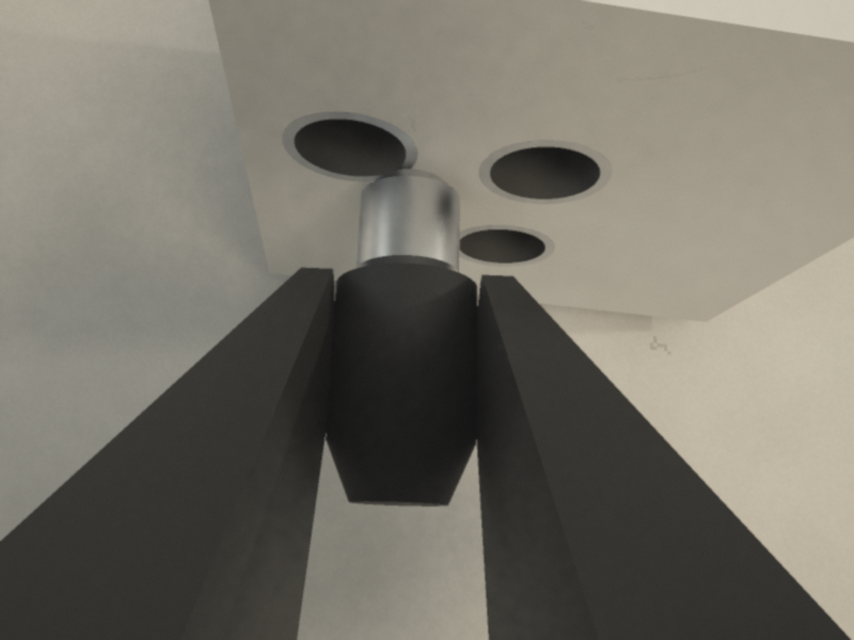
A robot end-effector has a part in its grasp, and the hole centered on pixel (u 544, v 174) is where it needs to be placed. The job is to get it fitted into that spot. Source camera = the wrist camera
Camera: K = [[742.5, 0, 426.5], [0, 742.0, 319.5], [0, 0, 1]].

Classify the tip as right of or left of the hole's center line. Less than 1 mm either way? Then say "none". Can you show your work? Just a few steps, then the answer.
Tip at x=411, y=185, hole at x=544, y=174
Gap along the axis ≈ 0.4 mm
Pushed straight in, it lands at x=411, y=182
Its miss has a component of 132.4 px left
Scale that way ≈ 7.92 px/mm
Offset = 132.4 / 7.92 = 16.7 mm
Answer: left
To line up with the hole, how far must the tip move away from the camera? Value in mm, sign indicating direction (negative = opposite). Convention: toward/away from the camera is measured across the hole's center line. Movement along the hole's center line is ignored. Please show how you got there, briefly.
Tip at x=411, y=185, hole at x=544, y=174
Gap along the axis ≈ 0.4 mm
Pushed straight in, it lands at x=411, y=182
Its miss has a component of 15.0 px away from the camera
Scale that way ≈ 3.76 px/mm
Offset = 15.0 / 3.76 = 4.0 mm
Answer: -4.0
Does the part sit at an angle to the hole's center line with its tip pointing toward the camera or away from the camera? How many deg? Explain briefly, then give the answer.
If it were straight, the part would be seen about 63° from end-on
It's seen about 64° from end-on
Its back end leans 64 - 63 = 1° away from the camera, so its tip points toward the camera
Answer: toward, 1°
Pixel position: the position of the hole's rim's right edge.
x=599, y=177
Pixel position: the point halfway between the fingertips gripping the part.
x=405, y=319
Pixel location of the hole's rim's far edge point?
x=538, y=198
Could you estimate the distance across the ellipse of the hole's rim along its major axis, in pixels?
111 px
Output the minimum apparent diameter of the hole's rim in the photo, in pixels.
53 px
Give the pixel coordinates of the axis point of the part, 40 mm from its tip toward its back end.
x=398, y=503
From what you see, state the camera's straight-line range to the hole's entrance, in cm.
9.4 cm
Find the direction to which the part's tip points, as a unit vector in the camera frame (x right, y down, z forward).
[0.03, -0.96, 0.28]
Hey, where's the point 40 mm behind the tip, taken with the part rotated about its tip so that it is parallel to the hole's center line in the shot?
x=383, y=501
